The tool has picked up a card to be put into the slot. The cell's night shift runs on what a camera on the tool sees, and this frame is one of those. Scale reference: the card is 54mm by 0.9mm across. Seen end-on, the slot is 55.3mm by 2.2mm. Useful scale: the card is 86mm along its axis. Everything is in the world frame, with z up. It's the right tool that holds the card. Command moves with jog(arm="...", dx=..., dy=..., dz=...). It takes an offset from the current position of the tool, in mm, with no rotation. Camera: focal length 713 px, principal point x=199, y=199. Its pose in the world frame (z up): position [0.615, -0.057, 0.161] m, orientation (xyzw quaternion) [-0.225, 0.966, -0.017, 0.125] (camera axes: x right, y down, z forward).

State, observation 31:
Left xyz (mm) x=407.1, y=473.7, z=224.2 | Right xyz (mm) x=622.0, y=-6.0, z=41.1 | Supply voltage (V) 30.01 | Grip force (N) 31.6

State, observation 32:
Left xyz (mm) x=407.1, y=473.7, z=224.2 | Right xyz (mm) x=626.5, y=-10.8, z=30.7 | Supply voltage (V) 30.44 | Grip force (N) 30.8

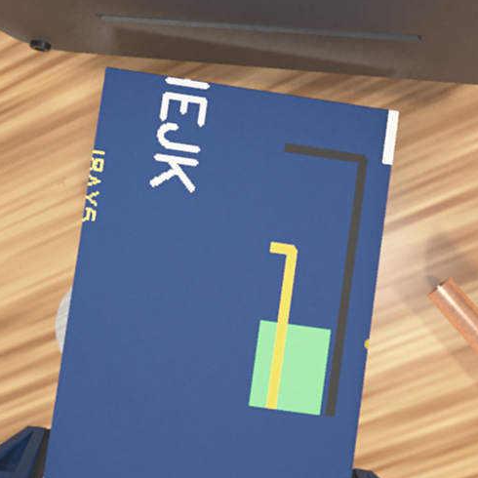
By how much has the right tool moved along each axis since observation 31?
x=4.5, y=-4.8, z=-10.4
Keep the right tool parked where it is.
jog(arm="right", dx=0.0, dy=0.0, dz=0.0)
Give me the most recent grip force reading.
30.8 N
